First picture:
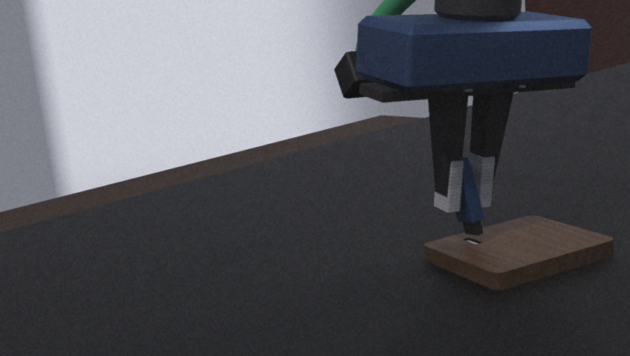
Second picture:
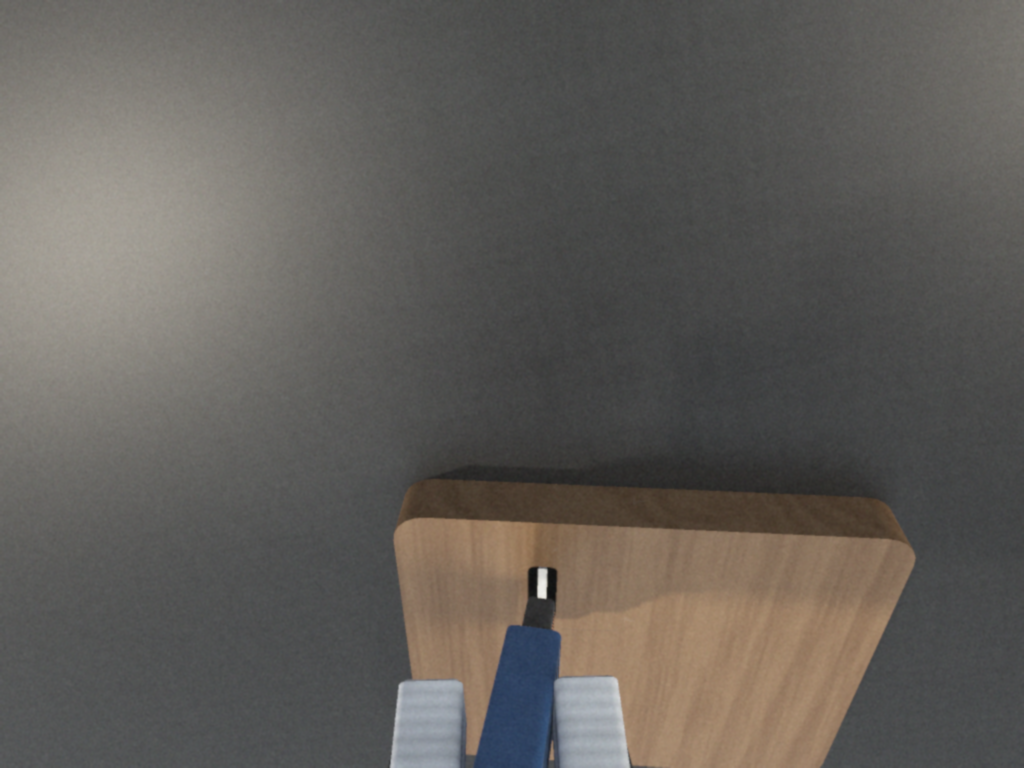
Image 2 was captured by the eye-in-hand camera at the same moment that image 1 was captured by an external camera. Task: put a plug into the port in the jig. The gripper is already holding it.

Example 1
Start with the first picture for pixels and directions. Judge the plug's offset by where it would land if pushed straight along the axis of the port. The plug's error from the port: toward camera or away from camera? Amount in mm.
Toward camera, 1.9 mm.

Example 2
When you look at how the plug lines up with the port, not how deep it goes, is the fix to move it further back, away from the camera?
Yes

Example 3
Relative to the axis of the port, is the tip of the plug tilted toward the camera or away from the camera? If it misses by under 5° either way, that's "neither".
neither

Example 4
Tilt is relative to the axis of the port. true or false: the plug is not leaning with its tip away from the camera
true
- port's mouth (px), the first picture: (472, 240)
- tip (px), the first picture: (474, 233)
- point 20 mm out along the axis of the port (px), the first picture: (470, 206)
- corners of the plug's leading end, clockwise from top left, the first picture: (464, 234), (470, 231), (484, 233), (477, 235)
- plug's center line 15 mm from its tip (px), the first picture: (467, 208)
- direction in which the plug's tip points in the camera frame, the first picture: [0.26, 0.96, 0.14]
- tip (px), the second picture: (540, 625)
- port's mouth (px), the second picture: (542, 593)
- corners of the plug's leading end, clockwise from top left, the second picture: (527, 594), (555, 598), (552, 655), (525, 651)
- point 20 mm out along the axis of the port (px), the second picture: (537, 705)
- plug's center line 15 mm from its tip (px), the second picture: (525, 702)
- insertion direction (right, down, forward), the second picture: [0.07, -0.55, 0.83]
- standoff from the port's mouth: 4.8 mm
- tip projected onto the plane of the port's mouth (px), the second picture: (541, 602)
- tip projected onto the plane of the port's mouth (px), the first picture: (474, 241)
